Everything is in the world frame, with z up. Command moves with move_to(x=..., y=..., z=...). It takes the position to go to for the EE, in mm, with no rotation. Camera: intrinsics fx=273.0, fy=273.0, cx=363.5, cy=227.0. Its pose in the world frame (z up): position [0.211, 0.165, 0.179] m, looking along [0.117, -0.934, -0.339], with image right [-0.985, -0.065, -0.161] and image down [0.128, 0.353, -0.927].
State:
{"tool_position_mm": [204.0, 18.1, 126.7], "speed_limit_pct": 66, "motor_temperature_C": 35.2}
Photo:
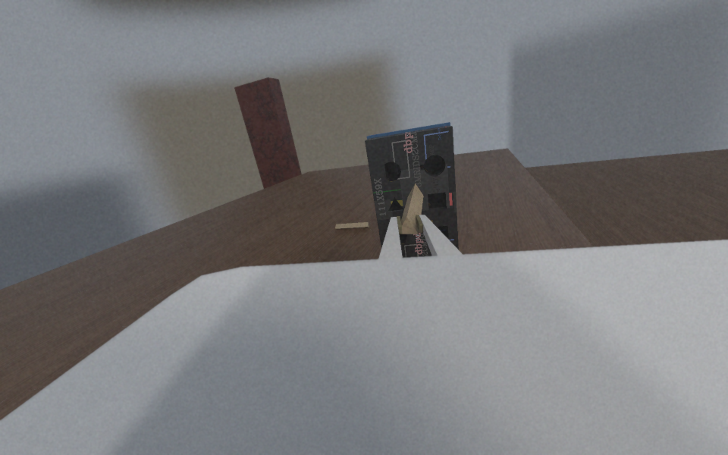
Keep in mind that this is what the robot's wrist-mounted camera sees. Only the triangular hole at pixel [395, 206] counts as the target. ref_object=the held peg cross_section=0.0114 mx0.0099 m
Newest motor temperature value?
35.2 C
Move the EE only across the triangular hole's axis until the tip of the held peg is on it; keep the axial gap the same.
move_to(x=220.6, y=16.6, z=115.4)
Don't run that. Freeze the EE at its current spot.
move_to(x=204.0, y=18.1, z=126.7)
